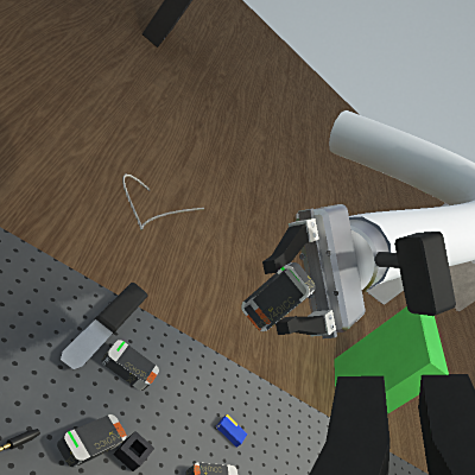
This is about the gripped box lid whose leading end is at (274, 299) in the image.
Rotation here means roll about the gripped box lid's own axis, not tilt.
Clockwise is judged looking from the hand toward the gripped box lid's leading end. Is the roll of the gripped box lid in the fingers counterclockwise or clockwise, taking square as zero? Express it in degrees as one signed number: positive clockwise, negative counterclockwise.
30.3

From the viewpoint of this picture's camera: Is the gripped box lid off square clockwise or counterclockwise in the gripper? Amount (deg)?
30.3° counterclockwise
